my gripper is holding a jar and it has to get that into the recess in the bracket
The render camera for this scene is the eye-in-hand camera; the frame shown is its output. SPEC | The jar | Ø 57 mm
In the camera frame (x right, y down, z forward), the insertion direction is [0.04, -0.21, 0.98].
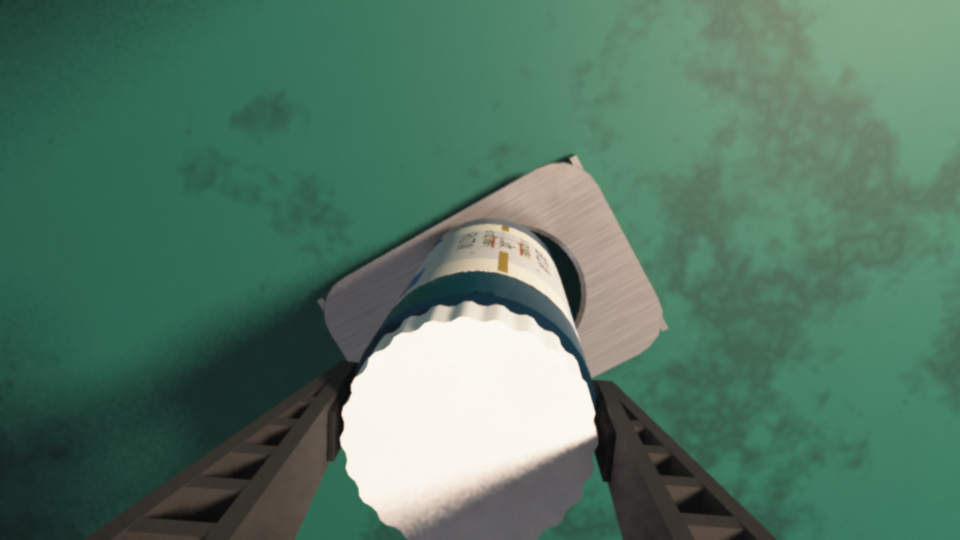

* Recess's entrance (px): (513, 296)
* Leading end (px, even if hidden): (489, 285)
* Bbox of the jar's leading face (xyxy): [426, 222, 553, 345]
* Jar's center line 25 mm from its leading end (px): (487, 301)
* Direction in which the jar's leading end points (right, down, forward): [0.05, -0.21, 0.98]
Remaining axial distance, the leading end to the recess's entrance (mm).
Can't tell exactly from nearly end-on: about 2 to 32 mm. A side view would help.
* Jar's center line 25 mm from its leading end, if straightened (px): (488, 301)
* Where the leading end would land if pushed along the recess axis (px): (490, 277)
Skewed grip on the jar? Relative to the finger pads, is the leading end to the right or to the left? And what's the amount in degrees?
Right, 1°
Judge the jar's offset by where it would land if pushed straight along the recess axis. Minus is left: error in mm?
-10.1 mm
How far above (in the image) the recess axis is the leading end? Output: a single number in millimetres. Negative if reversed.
8.5
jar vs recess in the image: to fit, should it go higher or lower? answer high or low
low
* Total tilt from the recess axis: 1°
